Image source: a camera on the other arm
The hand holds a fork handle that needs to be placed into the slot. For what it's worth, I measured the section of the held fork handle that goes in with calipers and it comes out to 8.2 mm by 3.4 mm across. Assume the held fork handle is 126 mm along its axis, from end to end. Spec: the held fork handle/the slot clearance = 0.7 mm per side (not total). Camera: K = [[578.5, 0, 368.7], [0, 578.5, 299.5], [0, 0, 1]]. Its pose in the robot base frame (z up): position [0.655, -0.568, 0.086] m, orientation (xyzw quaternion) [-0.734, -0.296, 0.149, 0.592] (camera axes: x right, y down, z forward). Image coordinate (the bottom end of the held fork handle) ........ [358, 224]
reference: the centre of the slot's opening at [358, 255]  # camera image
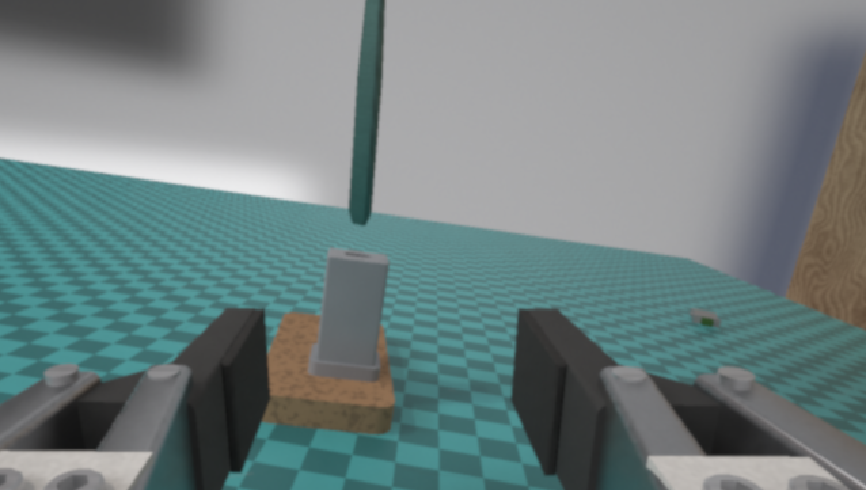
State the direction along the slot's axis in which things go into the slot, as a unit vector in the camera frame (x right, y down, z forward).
[-0.13, 0.96, 0.25]
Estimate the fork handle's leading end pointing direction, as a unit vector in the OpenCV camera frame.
[-0.08, 0.92, 0.39]
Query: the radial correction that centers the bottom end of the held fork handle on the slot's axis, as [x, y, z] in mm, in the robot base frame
[-2.9, 5.6, 0.0]
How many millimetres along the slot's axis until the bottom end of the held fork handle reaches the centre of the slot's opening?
11.2 mm
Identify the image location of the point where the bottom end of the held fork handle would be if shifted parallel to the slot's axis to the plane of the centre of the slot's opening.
[354, 258]
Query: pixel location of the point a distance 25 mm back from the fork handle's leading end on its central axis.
[364, 144]
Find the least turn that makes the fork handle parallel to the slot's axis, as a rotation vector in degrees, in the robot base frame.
[-8, -3, 0]
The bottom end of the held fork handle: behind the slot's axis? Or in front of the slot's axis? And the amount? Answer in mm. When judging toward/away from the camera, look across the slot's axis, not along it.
Hard to tell from this view: probably between 11.0 mm in front and 0.0 mm. A closer look or another angle would help.
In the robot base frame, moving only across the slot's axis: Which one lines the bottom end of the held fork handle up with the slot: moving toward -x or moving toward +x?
-x
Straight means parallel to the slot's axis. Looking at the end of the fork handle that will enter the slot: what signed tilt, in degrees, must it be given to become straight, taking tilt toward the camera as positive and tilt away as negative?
8.1°
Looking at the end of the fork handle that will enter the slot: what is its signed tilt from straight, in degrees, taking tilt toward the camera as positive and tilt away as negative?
-8.1°
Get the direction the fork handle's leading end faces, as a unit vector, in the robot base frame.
[-0.05, 0.14, -0.99]
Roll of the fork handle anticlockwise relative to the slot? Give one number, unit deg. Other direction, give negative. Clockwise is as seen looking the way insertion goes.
-35.7
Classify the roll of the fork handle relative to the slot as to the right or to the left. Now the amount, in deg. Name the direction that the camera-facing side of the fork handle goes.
35.7° left
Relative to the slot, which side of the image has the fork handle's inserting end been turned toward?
Right
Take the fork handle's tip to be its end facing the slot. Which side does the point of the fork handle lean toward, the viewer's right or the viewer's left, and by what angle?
The viewer's right, 3.0°
